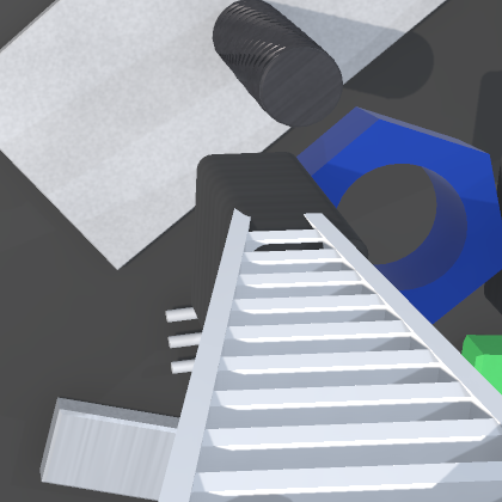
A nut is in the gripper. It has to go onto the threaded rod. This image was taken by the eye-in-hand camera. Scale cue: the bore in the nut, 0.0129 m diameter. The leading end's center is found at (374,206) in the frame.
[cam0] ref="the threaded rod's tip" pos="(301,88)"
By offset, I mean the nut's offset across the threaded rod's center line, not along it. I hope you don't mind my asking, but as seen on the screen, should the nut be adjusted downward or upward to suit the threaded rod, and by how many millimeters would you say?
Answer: Upward, 1.1 mm
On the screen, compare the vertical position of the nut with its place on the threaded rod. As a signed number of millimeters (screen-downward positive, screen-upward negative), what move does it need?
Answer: -1.1 mm
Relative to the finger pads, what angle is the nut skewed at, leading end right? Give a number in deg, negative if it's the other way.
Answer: 7
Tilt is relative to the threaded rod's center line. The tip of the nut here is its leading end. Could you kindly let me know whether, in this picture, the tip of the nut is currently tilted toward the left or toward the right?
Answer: The tip is tilted toward the right.
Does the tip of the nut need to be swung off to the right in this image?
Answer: No.
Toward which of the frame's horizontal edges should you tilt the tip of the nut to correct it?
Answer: Toward the top edge
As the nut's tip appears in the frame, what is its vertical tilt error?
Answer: Tip tilted down
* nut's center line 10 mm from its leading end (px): (399,226)
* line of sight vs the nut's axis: 18 degrees
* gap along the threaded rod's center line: 0.0401 m
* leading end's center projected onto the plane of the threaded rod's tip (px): (275,96)
